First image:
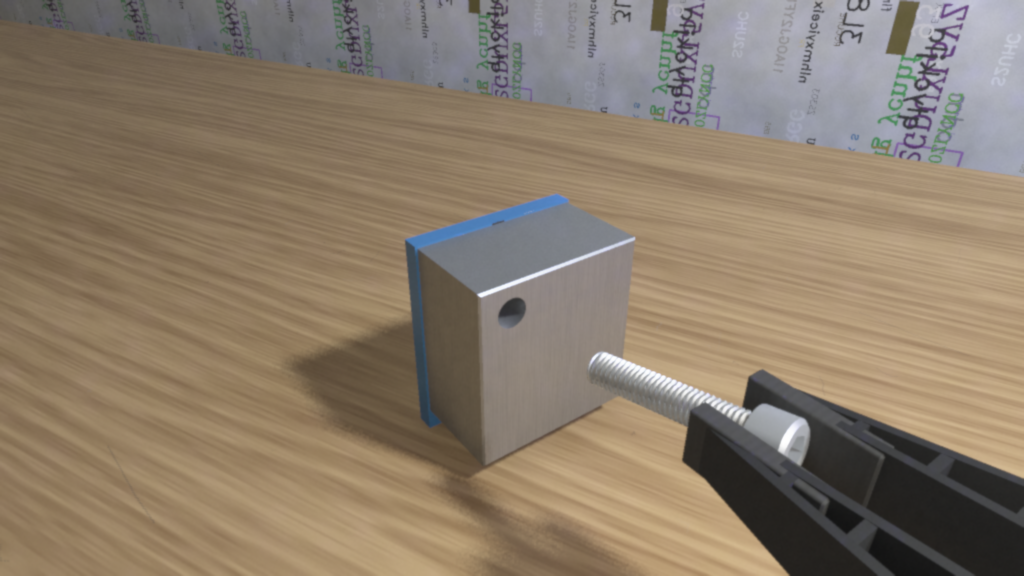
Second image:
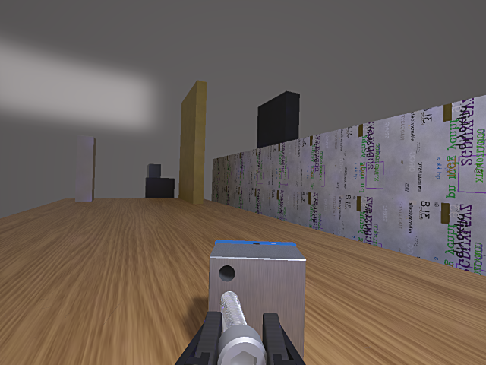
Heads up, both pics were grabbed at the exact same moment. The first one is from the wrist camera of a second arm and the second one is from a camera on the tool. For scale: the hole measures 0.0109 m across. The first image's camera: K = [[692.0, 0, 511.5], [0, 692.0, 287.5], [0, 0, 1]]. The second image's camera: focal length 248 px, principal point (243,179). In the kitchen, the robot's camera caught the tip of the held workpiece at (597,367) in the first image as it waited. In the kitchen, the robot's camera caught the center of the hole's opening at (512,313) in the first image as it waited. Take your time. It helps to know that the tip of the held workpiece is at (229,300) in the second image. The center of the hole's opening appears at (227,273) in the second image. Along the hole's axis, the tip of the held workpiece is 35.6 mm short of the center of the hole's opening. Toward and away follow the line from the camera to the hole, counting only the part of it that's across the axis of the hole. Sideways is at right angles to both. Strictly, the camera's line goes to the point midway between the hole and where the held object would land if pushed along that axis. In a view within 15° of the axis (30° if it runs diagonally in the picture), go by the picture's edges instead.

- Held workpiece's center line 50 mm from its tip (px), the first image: (762,438)
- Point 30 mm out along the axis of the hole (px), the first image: (574,359)
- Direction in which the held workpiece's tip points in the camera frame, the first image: [-0.68, -0.25, 0.68]
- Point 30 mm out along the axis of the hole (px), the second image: (222,293)
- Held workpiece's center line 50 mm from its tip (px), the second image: (240,352)
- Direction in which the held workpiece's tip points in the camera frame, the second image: [-0.13, 0.14, 0.98]
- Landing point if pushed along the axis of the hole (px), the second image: (232,275)
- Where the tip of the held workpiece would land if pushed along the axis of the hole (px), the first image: (521,311)
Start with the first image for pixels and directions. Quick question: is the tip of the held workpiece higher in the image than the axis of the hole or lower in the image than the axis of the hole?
Higher
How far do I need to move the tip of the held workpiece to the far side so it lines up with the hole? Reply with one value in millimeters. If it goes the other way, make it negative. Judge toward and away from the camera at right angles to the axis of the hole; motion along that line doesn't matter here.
-3.3
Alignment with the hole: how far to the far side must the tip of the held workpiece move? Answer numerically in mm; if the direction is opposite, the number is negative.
-3.3
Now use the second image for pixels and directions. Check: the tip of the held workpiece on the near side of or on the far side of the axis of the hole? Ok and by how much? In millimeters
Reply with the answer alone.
Far side, 0.5 mm
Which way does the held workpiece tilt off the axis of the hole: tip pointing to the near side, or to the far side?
Far side
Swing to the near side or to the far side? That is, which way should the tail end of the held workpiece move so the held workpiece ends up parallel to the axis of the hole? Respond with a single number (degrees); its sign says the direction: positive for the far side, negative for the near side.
9
